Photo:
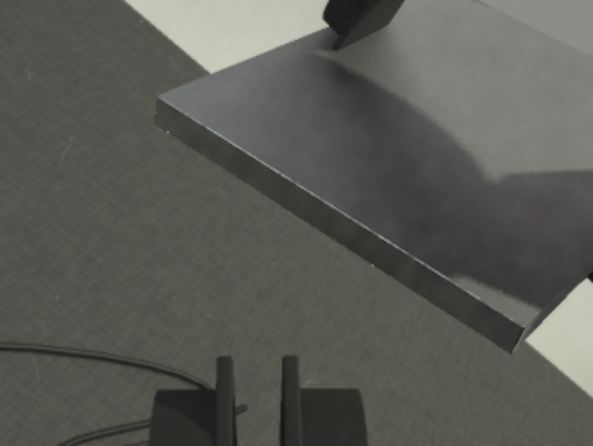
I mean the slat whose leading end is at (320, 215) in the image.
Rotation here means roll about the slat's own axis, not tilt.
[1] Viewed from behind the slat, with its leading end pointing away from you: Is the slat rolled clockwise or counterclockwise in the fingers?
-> clockwise
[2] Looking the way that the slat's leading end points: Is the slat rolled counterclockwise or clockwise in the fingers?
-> clockwise
